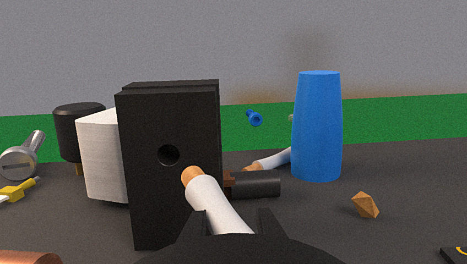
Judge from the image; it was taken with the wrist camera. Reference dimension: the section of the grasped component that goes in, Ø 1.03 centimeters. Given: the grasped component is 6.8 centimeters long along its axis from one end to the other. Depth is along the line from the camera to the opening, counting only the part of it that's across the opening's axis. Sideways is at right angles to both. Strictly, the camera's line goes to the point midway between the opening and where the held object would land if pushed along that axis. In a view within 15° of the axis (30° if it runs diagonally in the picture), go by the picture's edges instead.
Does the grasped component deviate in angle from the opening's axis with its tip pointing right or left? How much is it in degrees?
left, 19.8 degrees

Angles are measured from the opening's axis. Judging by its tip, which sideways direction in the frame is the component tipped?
Left
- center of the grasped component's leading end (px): (191, 175)
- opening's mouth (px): (168, 155)
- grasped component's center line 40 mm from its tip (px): (222, 221)
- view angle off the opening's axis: 22.2 degrees
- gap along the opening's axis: 26.7 mm
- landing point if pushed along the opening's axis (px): (196, 155)
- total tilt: 20.8 degrees
